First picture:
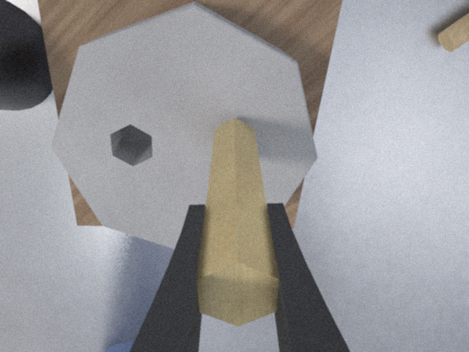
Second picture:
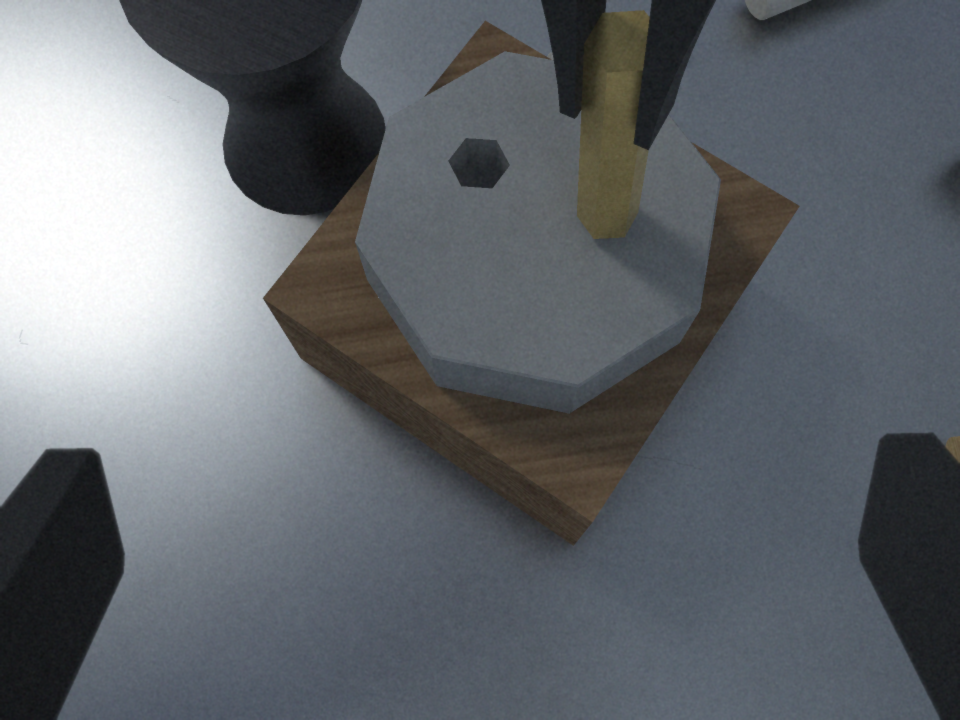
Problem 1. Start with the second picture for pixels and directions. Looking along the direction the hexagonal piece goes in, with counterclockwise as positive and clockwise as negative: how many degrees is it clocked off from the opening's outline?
6°
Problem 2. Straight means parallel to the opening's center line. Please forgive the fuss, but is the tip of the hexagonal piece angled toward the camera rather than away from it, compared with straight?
Yes
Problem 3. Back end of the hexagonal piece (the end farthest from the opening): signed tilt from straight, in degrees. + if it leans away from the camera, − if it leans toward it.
2°
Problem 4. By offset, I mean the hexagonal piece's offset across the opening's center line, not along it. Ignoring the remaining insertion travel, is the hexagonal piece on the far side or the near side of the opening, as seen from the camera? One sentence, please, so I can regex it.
It is on the near side.
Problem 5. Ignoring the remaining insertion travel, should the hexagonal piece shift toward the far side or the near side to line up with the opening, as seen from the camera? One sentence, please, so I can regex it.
It should shift toward the far side.
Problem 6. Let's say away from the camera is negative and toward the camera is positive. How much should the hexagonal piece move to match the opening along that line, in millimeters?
-12.8 mm
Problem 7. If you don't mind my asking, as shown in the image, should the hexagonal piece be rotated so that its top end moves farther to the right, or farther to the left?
Its top end should move 4° farther to the right.
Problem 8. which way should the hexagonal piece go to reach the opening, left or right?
left
